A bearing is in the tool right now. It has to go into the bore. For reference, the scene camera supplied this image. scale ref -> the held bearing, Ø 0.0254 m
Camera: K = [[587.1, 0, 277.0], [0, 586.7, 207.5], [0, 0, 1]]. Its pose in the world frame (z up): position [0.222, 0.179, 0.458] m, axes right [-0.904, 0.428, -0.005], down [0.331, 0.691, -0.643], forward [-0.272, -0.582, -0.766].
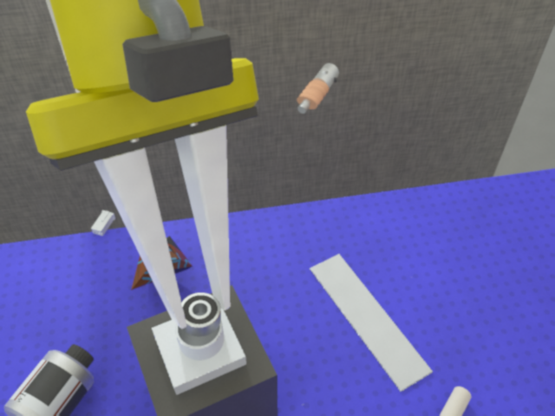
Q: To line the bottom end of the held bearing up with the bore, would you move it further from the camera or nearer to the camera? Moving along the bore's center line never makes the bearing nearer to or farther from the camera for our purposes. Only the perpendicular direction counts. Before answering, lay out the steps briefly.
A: Leading end at x=200, y=319, bore at x=198, y=327
Gap along the axis ≈ 1.3 mm
Pushed straight in, it lands at x=201, y=320
Its miss has a component of 6.3 px further from the camera
Scale that way ≈ 1.41 px/mm
Offset = 6.3 / 1.41 = 4.5 mm
Answer: nearer
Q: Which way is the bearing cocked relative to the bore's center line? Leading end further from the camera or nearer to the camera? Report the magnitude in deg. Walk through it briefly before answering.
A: Leading end at x=200, y=319
10 mm back along its center line: x=200, y=309
If it were straight, that would be at x=199, y=310
The difference has a component of 0.9 px further from the camera
At about 1.41 px/mm, that's 0.9 / 1.41 = 0.6 mm
Its back end leans asin(0.6 / 10) = 3° that way, so its leading end points nearer to the camera
Answer: nearer, 3 degrees
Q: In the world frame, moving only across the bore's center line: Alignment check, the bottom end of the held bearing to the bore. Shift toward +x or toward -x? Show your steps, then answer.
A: Move to the right ≈ -2.2 mm, along [-0.99, 0.17, 0.00]
Move further from the camera ≈ -4.5 mm, along [-0.17, -0.99, 0.00]
x: -2.2 × -0.99 + -4.5 × -0.17 = 2.9 mm
Answer: +x
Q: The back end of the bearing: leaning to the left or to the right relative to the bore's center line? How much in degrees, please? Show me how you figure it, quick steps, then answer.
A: Leading end at x=200, y=319
10 mm back along its center line: x=200, y=309
If it were straight, that would be at x=199, y=310
The difference has a component of 1.2 px to the right
At about 1.66 px/mm, that's 1.2 / 1.66 = 0.7 mm
Its back end leans asin(0.7 / 10) = 4° that way, so its leading end points to the left
Answer: right, 4 degrees
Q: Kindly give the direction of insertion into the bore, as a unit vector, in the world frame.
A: [0.00, 0.00, -1.00]
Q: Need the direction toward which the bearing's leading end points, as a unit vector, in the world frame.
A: [0.08, 0.05, -1.00]
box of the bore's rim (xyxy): [177, 308, 219, 346]
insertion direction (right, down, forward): [0.01, 0.64, 0.77]
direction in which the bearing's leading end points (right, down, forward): [-0.05, 0.70, 0.71]
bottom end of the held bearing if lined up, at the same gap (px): x=198, y=326
